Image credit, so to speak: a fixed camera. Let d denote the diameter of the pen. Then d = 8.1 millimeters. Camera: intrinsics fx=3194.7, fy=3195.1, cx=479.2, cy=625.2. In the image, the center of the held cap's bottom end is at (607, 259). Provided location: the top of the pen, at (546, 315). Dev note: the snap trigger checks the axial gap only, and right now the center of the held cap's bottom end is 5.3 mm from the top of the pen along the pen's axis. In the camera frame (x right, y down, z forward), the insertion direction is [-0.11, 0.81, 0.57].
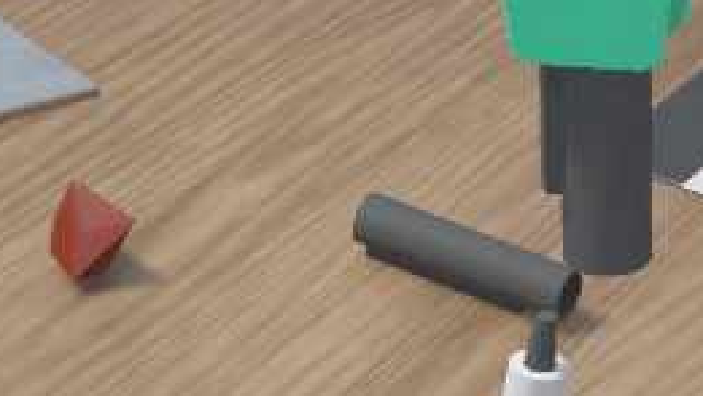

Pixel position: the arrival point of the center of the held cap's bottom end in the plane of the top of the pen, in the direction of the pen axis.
(601, 297)
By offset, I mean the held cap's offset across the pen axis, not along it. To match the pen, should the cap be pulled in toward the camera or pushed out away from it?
Pulled in
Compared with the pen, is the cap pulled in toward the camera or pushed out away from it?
Pushed out
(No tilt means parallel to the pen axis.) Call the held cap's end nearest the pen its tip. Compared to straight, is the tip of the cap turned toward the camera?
Yes
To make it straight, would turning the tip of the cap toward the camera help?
No
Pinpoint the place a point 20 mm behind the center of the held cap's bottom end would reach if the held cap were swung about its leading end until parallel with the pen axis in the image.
(630, 109)
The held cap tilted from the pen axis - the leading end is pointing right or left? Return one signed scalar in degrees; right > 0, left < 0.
9
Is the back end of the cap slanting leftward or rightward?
It slants leftward.
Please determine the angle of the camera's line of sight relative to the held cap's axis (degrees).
67°
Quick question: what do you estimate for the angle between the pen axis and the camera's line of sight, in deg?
61°
